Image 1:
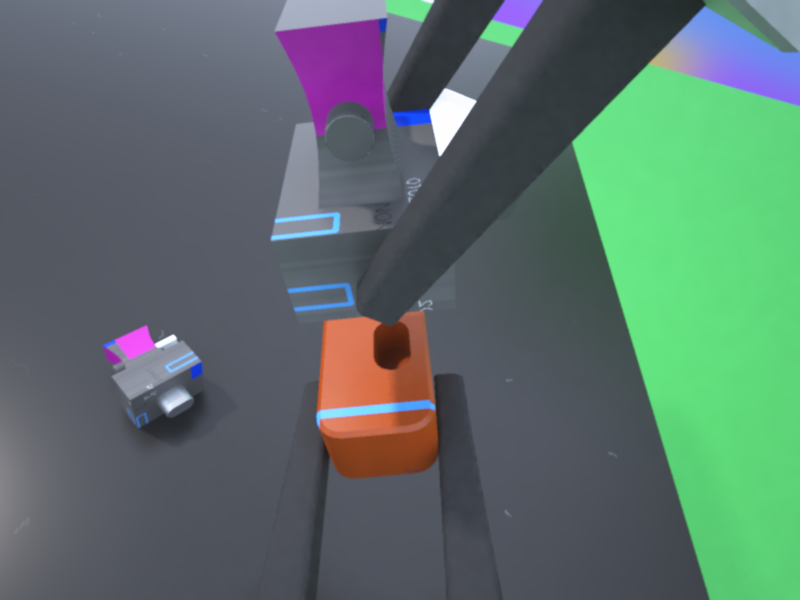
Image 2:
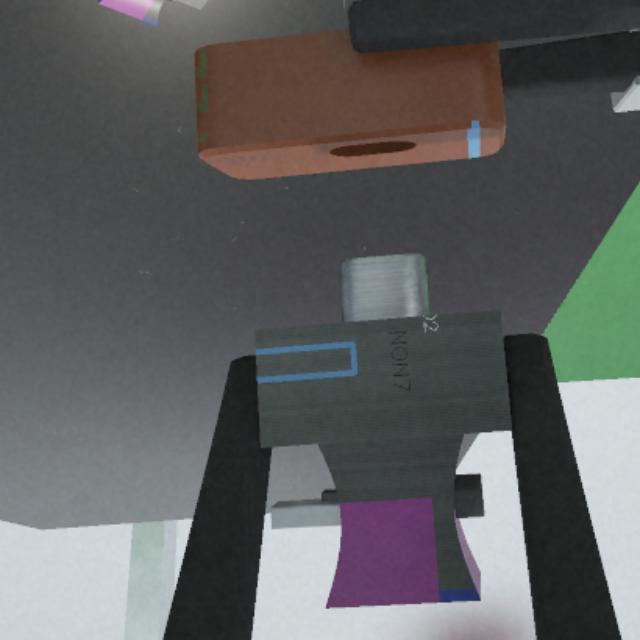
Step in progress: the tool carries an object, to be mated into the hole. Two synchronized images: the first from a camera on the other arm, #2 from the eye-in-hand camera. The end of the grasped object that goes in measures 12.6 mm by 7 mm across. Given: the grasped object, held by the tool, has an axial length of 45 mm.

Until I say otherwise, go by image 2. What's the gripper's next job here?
It's lined up and straight, so push it straight in.
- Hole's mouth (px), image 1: (391, 344)
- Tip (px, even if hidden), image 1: (381, 285)
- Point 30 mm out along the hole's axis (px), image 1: (371, 220)
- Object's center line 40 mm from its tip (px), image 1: (342, 43)
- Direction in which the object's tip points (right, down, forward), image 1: [0.10, 0.71, 0.70]
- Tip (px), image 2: (381, 258)
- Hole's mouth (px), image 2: (372, 149)
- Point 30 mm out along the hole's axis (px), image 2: (388, 356)
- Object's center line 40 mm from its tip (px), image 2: (403, 551)
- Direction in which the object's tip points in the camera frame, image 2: [-0.08, -0.98, 0.16]
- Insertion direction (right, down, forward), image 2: [-0.08, -0.99, 0.15]
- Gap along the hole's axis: 16.1 mm
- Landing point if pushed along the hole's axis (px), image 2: (373, 149)
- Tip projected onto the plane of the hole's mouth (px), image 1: (391, 344)
